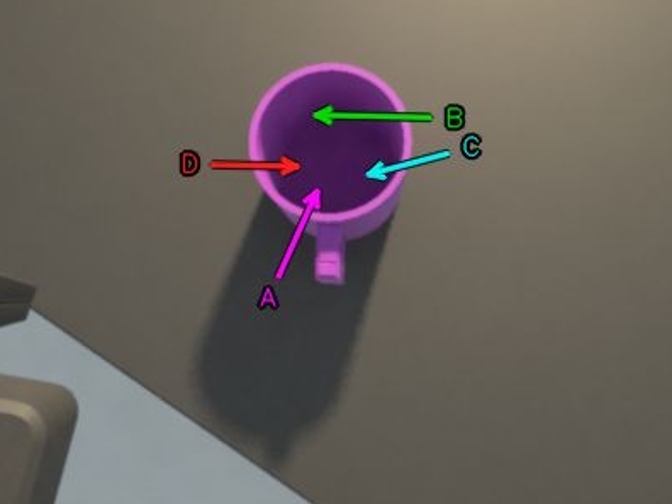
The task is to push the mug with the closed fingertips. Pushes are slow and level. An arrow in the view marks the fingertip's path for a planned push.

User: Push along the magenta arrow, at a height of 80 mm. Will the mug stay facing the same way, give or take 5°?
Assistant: Yes
